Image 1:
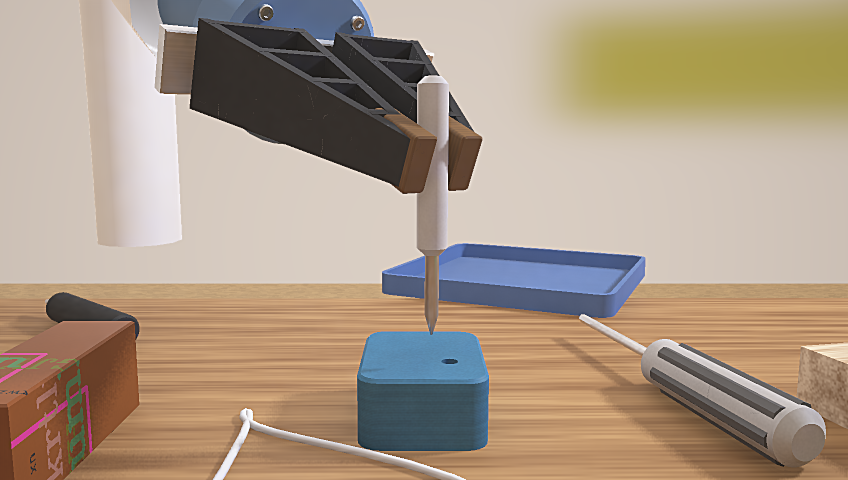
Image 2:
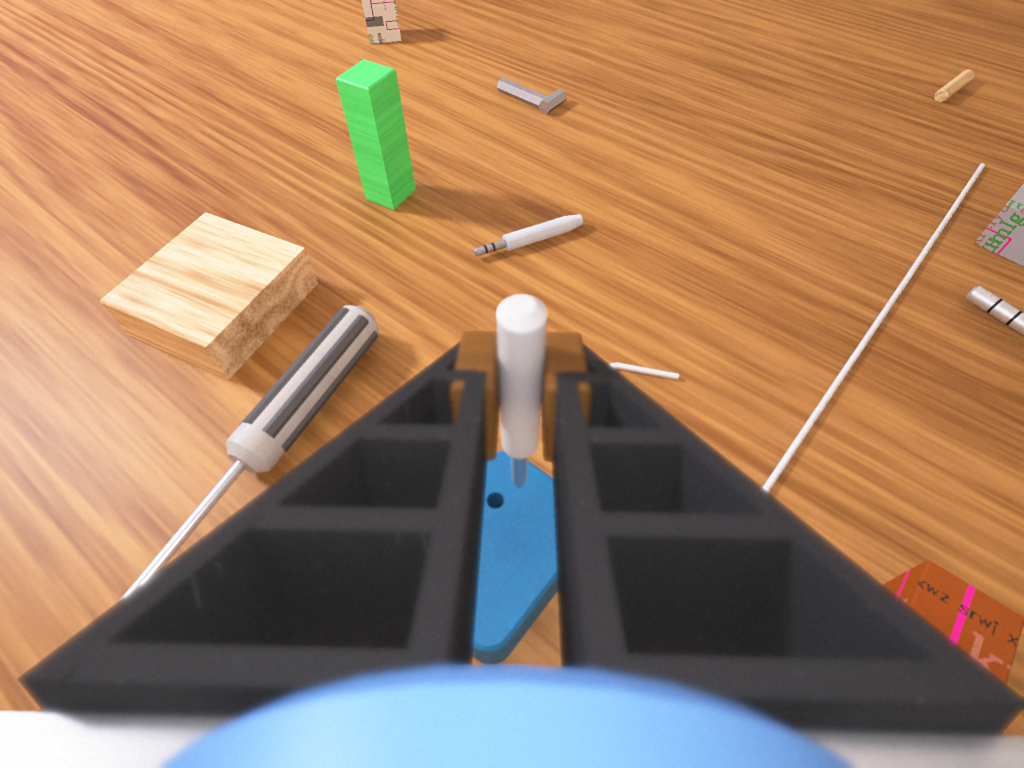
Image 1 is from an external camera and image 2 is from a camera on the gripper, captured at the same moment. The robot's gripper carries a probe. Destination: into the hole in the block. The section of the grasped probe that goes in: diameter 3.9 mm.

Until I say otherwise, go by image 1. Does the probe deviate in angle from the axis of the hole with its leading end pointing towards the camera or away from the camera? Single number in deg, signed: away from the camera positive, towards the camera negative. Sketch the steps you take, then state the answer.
If it were straight, the probe would be seen about 74° from end-on
It's seen about 74° from end-on
Its back end leans 74 - 74 = 0°
Answer: 0

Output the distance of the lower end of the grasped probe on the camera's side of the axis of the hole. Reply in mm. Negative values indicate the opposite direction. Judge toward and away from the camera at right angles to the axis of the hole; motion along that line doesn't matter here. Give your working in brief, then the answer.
Image 1: leading end at (431, 334), hole at (449, 361)
Image 2: leading end at (519, 488), hole at (495, 500)
Let g be the gap along the axis, d the offset away from image 1's camera, and s the offset to the right in image 1
s ≈ -5.2 mm
In image 1 it looks 7.2 mm out along the axis: 0.95 g + 0.31 d = 7.2
In image 2 it looks 2.7 mm out along the axis: 0.4 g - 0.64 d + 0.66 s = 2.7
Solving: g = 8.9 mm, d = -4.0 mm
Answer: 4.0
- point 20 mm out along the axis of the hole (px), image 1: (450, 292)
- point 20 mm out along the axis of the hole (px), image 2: (493, 467)
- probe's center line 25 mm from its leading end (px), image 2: (520, 441)
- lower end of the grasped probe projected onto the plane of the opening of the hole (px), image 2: (519, 501)
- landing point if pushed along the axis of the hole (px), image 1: (431, 365)

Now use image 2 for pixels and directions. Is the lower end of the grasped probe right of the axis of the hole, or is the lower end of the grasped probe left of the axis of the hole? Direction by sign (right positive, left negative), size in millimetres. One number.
6.5
